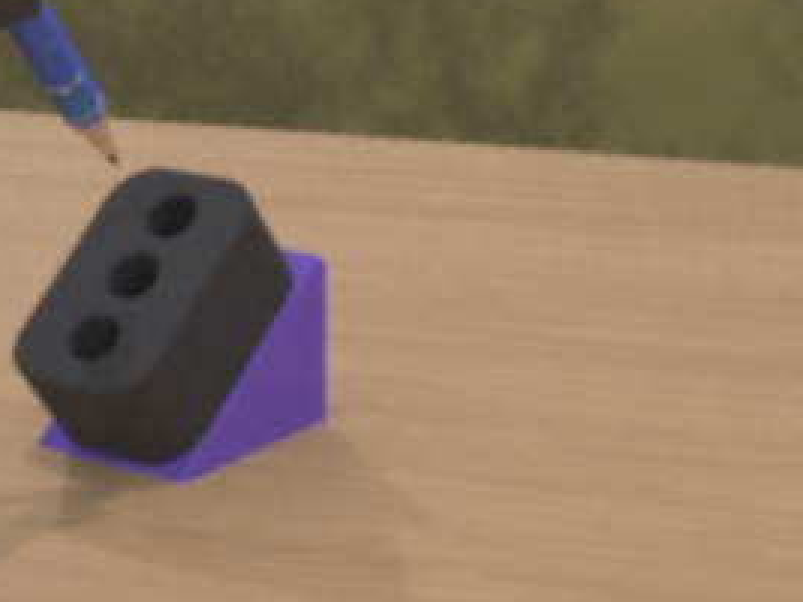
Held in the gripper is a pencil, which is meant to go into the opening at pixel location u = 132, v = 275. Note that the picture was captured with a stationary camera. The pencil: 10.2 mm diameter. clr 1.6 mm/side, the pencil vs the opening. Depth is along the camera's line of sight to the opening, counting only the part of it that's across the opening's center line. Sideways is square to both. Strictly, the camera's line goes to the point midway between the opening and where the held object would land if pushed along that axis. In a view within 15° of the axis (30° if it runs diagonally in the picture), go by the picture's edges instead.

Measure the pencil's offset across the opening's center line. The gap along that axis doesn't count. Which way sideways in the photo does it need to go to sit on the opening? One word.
left
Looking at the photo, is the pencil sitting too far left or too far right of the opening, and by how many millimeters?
Too far right, 10 mm
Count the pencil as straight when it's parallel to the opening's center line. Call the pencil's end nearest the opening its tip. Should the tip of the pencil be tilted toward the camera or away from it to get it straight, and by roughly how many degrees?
Toward the camera, 3°
